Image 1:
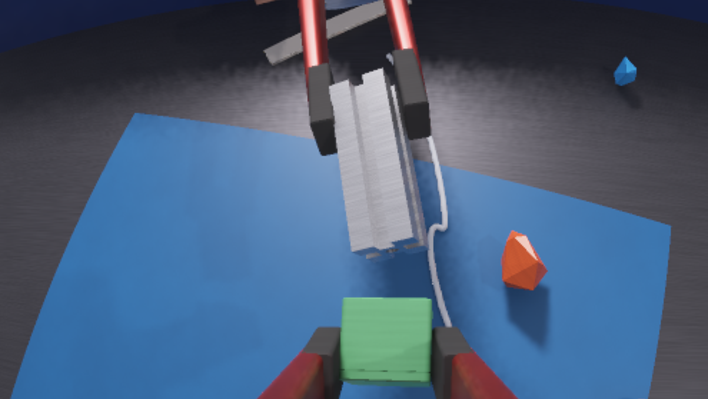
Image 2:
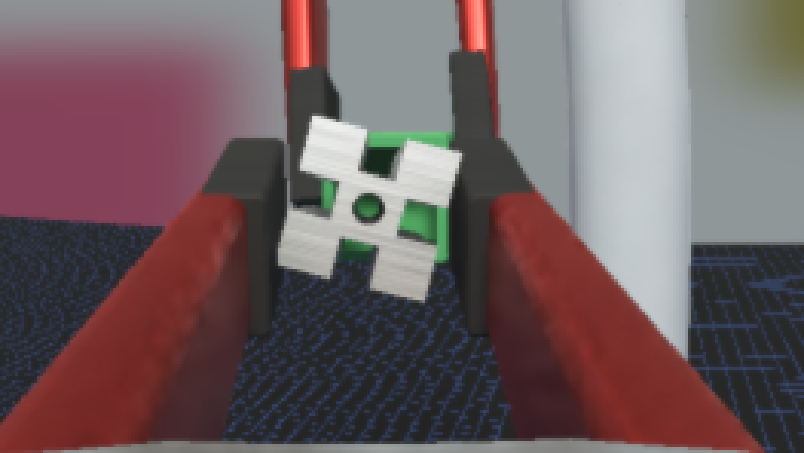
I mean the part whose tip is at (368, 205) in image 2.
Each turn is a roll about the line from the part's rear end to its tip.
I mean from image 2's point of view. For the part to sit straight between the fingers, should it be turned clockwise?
No
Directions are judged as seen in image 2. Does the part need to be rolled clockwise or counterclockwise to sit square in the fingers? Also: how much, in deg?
Counterclockwise, 14 degrees
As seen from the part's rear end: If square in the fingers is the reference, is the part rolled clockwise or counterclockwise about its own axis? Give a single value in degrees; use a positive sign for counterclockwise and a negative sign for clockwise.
-14
